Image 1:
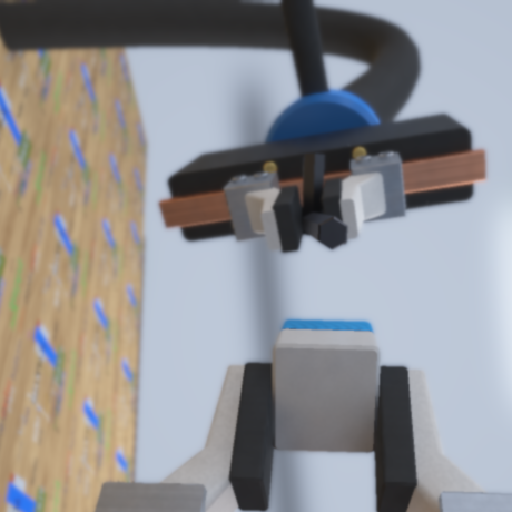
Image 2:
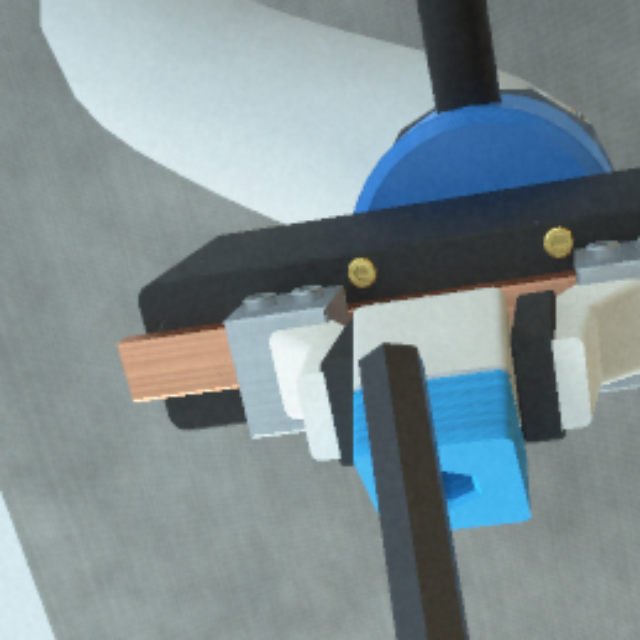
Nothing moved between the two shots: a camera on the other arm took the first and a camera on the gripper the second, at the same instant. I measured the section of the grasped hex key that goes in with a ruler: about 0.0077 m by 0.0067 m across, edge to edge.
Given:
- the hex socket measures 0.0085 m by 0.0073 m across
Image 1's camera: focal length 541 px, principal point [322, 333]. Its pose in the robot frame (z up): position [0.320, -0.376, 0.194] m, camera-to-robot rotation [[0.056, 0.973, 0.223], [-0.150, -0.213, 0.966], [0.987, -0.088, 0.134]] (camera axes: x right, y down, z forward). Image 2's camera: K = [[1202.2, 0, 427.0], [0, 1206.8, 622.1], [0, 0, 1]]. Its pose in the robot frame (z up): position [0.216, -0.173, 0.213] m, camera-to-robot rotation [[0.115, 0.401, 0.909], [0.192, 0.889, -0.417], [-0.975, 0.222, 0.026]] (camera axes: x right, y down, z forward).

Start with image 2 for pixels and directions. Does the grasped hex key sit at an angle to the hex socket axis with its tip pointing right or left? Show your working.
Tip at [390, 360]
30 mm back along its center line: [427, 601]
If it were straight, that would be at [394, 607]
The difference has a component of 33.2 px right
At about 9.96 px/mm, that's 33.2 / 9.96 = 3.3 mm
Its back end leans asin(3.3 / 30) = 6° that way, so its tip points left
So: left
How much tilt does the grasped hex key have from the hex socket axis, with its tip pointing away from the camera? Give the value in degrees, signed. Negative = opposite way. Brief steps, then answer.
If it were straight, the grasped hex key would be seen about 54° from end-on
It's seen about 52° from end-on
Its back end leans 54 - 52 = 2° closer to the camera, so its tip points farther from the camera
So: 2
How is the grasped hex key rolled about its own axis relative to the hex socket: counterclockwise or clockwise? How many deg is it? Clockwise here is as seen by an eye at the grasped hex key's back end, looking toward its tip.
counterclockwise, 1°
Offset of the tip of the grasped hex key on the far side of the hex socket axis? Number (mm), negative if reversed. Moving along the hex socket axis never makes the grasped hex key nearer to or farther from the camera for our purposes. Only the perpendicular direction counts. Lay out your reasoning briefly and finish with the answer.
Image 2: tip at [390, 360], hex socket at [446, 490]
Image 1: tip at [333, 233], hex socket at [326, 365]
Let g be the gap along the axis, d the offset away from image 2's camera, and s the offset to the right in image 2
s ≈ -6.3 mm
In image 2 it looks -14.5 mm out along the axis: 0.86 g + 0.5 d + 0.01 s = -14.5
In image 1 it looks 29.5 mm out along the axis: 0.28 g - 0.94 d - 0.19 s = 29.5
Solving: g = 0.6 mm, d = -29.9 mm
So: -29.9
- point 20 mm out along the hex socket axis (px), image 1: [327, 344]
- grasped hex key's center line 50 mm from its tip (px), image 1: [314, 225]
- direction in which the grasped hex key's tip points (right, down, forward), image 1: [0.10, 0.23, -0.97]
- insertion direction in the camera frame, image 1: [-0.02, 0.22, -0.97]
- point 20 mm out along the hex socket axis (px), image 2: [451, 627]
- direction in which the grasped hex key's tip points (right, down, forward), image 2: [-0.14, -0.89, 0.43]
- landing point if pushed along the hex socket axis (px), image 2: [390, 355]
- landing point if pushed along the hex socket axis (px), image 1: [333, 233]
